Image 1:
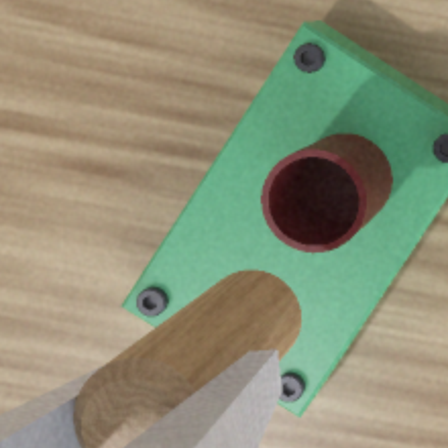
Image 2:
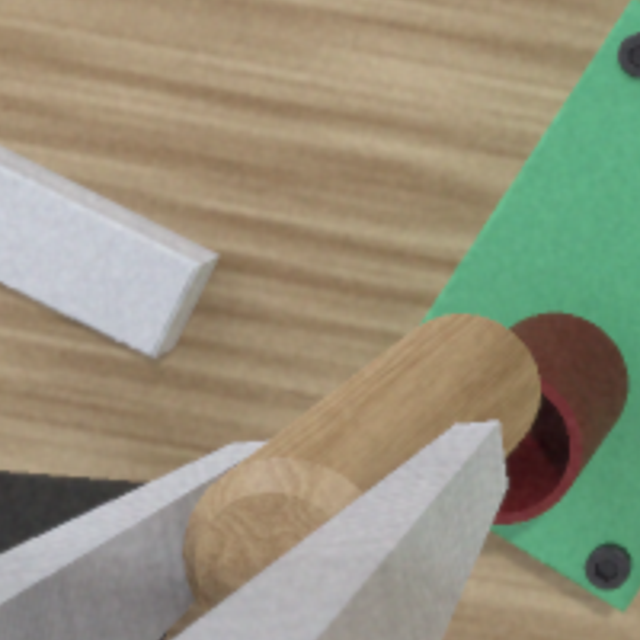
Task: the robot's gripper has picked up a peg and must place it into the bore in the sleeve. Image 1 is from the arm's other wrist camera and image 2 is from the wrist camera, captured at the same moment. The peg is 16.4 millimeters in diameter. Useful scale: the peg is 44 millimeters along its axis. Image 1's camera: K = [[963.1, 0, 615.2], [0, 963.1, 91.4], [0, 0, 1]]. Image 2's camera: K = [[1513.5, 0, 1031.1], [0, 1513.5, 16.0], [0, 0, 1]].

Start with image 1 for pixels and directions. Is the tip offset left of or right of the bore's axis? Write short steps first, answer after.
Tip at [256, 313], bore at [313, 201]
Gap along the axis ≈ 20.6 mm
Pushed straight in, it lands at [294, 279]
Its miss has a component of 21.3 px left
Scale that way ≈ 5.29 px/mm
Offset = 21.3 / 5.29 = 4.0 mm
So: Left
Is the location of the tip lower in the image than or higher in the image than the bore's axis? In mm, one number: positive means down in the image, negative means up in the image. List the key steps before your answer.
Tip at [256, 313], bore at [313, 201]
Gap along the axis ≈ 20.6 mm
Pushed straight in, it lands at [294, 279]
Its miss has a component of 77.5 px down in the image
Scale that way ≈ 5.16 px/mm
Offset = 77.5 / 5.16 = 15.0 mm
So: 15.0
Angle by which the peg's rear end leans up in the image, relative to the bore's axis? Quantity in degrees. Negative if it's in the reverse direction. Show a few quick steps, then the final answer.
Tip at [256, 313]
30 mm back along its center line: [180, 382]
If it were straight, that would be at [180, 382]
The difference has a component of 0.0 px up in the image
At about 7.0 px/mm, that's 0.0 / 7.0 = 0.0 mm
Its rear end leans asin(0.0 / 30) = 0° that way
So: 0
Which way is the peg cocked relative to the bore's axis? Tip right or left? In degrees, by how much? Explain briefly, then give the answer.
Tip at [256, 313]
30 mm back along its center line: [180, 382]
If it were straight, that would be at [180, 382]
The difference has a component of 0.0 px left
At about 7.28 px/mm, that's 0.0 / 7.28 = 0.0 mm
Its rear end leans asin(0.0 / 30) = 0° that way
So: 0 degrees
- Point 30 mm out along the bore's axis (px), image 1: [258, 240]
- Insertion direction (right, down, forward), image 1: [-0.02, -0.09, 1.00]
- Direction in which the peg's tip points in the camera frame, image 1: [-0.02, -0.09, 1.00]
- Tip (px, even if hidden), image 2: [469, 382]
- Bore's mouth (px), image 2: [499, 446]
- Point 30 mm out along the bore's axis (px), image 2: [403, 555]
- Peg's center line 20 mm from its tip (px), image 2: [396, 452]
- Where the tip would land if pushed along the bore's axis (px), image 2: [529, 326]
